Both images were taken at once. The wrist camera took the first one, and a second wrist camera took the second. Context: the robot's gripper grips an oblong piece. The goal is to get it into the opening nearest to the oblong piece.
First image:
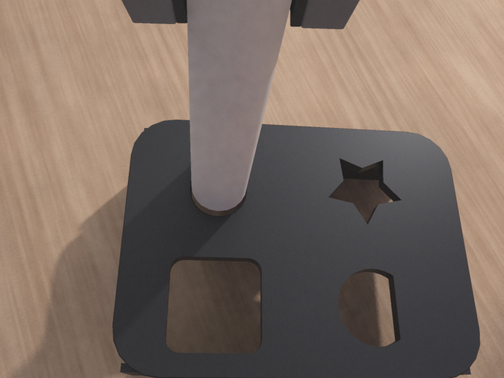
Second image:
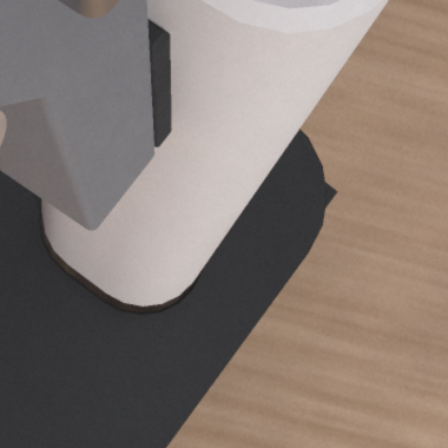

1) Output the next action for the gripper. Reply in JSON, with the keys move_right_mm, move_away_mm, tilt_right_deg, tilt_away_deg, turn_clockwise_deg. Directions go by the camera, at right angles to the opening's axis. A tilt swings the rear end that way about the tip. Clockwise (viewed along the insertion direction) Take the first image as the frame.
{"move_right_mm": 0.0, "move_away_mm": 0.0, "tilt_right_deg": 0, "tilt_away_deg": 0, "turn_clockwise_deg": 0}
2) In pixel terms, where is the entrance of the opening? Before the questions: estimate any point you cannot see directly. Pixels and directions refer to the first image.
(218, 181)
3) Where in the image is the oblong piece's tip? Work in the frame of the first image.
(219, 177)
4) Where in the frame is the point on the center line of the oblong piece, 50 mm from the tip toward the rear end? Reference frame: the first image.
(226, 108)
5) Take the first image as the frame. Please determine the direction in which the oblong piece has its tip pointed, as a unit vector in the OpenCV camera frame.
[-0.10, 0.39, 0.92]
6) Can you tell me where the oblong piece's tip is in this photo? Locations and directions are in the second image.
(124, 231)
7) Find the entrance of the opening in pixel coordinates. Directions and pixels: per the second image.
(122, 236)
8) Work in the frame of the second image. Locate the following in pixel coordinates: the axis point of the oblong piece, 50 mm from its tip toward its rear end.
(152, 140)
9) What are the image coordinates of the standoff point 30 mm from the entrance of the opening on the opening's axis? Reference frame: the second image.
(136, 189)
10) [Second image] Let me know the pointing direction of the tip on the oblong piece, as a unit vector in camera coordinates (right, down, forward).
[-0.15, 0.04, 0.99]
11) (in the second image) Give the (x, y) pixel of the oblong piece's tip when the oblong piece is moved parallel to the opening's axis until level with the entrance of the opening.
(122, 236)
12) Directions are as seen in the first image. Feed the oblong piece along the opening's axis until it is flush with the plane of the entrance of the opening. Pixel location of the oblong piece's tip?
(218, 181)
